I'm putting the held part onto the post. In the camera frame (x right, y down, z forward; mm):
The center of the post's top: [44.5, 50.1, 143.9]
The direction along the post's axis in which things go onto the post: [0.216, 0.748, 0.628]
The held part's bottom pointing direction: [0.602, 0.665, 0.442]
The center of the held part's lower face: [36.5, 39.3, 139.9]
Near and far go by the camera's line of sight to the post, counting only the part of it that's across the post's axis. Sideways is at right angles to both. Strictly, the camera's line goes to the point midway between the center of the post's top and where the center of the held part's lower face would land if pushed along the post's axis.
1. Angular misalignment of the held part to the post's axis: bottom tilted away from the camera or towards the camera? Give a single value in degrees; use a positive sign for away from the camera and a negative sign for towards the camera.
-1
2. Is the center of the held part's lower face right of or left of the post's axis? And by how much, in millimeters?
left, 6 mm
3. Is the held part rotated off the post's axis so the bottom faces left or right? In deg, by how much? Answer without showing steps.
right, 25°
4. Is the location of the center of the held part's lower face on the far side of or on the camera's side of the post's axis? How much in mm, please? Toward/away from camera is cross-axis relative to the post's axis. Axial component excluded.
far side, 3 mm
